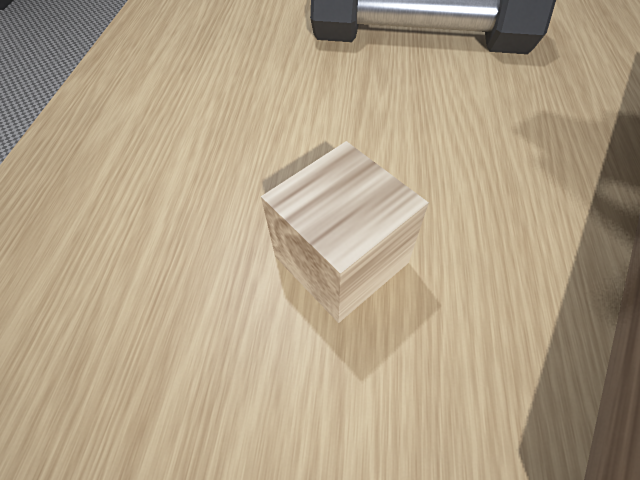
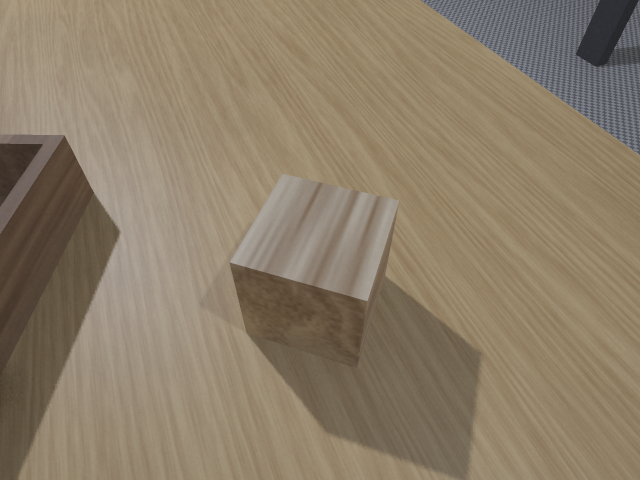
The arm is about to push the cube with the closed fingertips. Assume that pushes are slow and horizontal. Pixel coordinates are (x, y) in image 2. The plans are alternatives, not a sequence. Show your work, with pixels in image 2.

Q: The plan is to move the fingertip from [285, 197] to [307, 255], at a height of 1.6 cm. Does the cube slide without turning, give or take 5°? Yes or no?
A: Center of mass: [319, 269]
Looking along the push, its line passes 0.1 cm right of the center of mass.
The fingertip meets that side 36° from head-on, so it slides along it, and the force ends up right of the center of mass.
That turns it counterclockwise.
Answer: No

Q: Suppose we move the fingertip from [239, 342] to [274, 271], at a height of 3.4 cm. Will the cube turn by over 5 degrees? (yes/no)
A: Center of mass: [319, 269]
Looking along the push, its line passes 1.4 cm left of the center of mass.
Pushing on the left turns it clockwise.
Answer: yes

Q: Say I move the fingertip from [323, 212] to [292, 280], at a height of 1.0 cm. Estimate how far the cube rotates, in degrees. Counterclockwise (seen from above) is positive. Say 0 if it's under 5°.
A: Center of mass: [319, 269]
Looking along the push, its line passes 1.3 cm right of the center of mass.
Pushing on the right turns it counterclockwise.
Answer: 33
